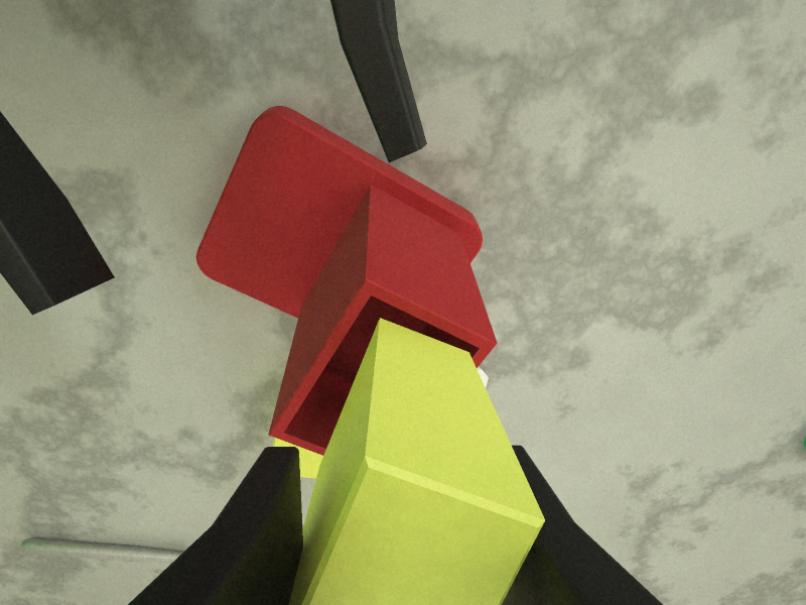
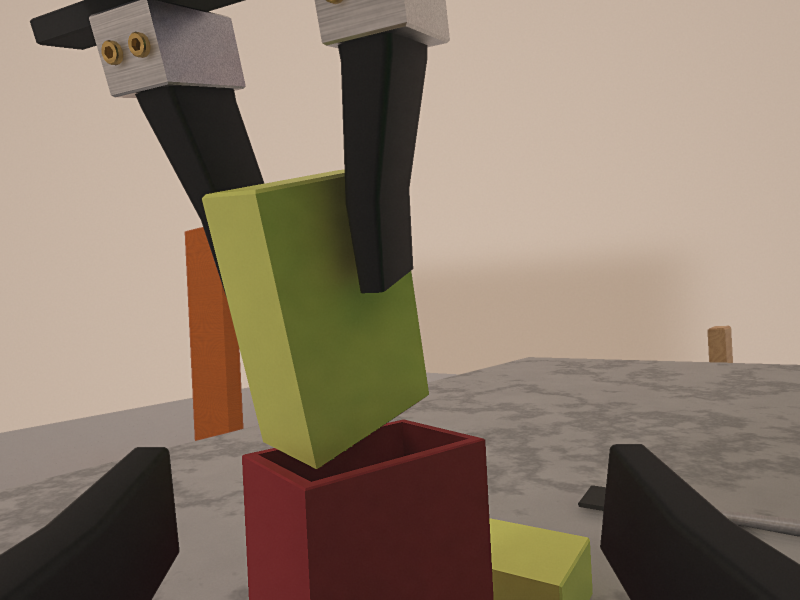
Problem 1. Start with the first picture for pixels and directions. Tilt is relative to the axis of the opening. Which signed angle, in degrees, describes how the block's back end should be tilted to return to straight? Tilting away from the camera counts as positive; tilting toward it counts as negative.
+18°
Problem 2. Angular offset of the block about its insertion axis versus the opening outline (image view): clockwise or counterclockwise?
counterclockwise
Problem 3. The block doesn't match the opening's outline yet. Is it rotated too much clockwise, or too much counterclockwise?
It's rotated too much counterclockwise.
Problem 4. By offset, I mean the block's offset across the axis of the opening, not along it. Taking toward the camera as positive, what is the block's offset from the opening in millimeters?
0.8 mm
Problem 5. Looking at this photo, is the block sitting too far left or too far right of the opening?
It's sitting too far right.
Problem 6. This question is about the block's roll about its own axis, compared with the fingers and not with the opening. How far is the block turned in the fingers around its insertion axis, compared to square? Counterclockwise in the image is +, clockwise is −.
-22°
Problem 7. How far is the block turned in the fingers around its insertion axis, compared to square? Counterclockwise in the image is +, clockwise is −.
-22°
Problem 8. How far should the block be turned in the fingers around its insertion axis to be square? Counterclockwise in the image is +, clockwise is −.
22°
